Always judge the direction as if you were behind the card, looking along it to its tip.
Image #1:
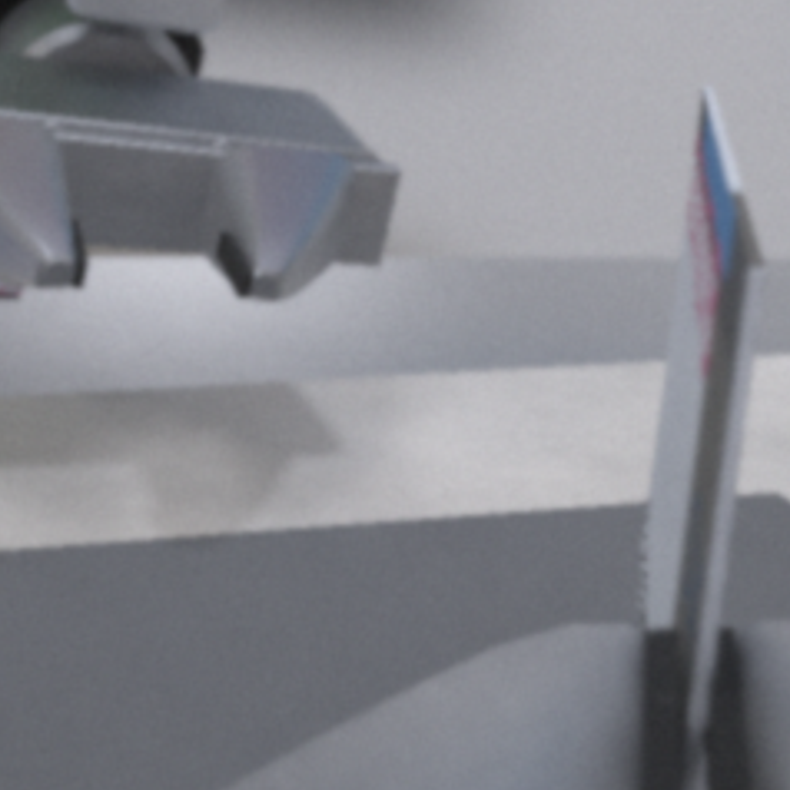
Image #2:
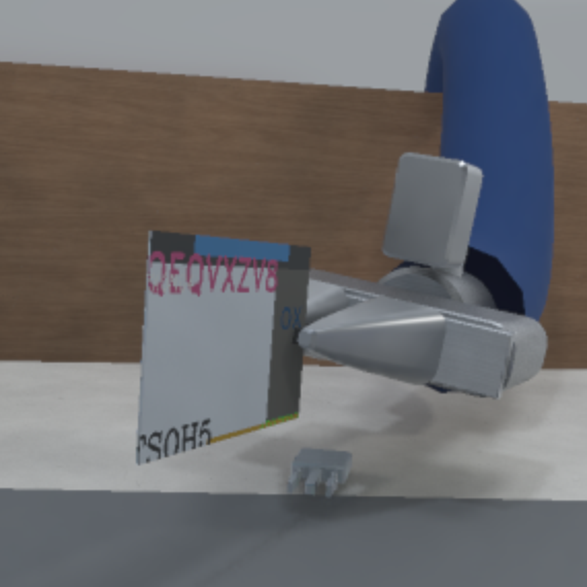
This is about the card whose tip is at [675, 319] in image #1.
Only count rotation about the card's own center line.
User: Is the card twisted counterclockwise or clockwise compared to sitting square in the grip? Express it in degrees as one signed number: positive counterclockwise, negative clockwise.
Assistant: -8
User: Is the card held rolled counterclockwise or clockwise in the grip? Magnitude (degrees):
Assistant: Clockwise, 8 deg
